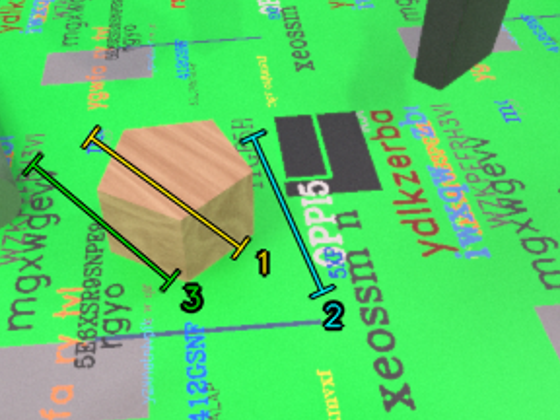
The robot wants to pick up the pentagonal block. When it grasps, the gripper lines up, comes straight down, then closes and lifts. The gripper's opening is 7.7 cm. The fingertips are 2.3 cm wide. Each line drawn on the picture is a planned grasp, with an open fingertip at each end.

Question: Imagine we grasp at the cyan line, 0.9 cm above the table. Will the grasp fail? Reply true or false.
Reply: true
